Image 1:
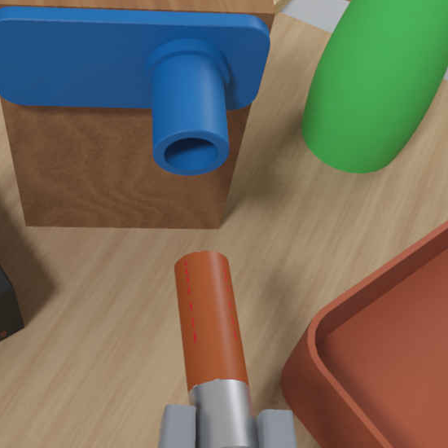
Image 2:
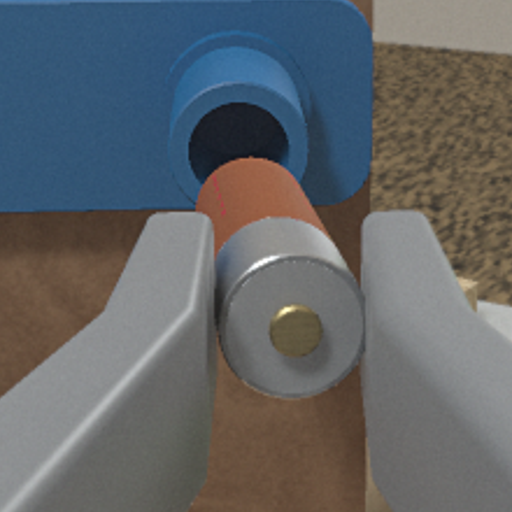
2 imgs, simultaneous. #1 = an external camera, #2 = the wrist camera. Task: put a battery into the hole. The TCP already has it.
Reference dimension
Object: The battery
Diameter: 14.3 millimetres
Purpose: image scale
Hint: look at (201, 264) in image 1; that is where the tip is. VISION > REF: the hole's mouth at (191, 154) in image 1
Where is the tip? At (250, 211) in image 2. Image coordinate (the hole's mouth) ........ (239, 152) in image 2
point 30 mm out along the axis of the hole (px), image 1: (195, 244)
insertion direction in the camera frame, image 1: [-0.02, -0.85, 0.53]
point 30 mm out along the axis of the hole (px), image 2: (242, 209)
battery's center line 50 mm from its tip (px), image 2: (294, 328)
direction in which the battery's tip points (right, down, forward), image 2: [-0.12, -0.27, 0.96]
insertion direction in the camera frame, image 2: [-0.06, -0.35, 0.94]
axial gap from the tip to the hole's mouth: 37.0 mm
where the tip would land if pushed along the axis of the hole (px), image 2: (244, 139)
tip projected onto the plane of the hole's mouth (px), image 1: (194, 150)
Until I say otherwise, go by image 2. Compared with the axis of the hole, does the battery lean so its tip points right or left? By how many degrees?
left, 3°
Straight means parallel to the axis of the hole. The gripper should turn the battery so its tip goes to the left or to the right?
So the tip goes to the right.
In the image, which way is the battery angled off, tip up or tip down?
Tip down
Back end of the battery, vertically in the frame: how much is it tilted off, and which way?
5°, up
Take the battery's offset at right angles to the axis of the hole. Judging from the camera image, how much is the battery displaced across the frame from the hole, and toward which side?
0.9 mm toward the right
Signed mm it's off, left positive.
-0.9 mm
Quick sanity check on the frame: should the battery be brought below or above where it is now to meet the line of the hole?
Below
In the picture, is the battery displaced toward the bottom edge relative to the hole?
No
